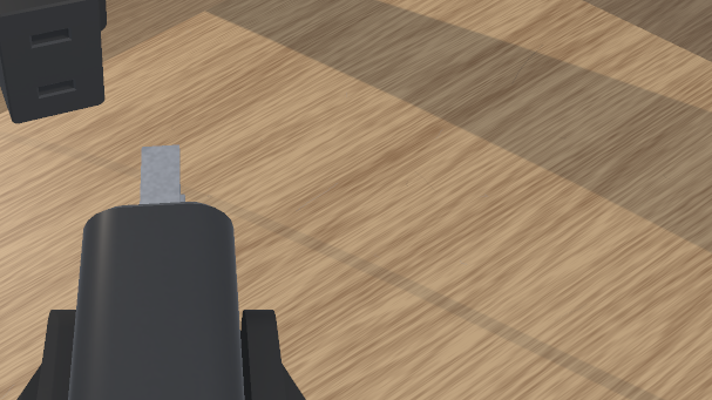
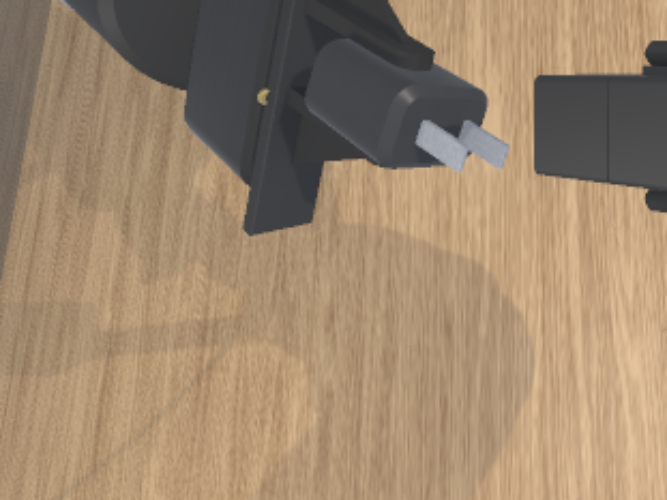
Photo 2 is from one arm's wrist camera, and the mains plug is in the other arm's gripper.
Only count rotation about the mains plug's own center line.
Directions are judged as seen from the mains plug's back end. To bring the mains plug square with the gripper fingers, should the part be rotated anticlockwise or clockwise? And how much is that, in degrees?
Clockwise, 6°
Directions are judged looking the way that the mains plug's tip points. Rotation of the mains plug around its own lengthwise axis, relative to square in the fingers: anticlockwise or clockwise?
Anticlockwise
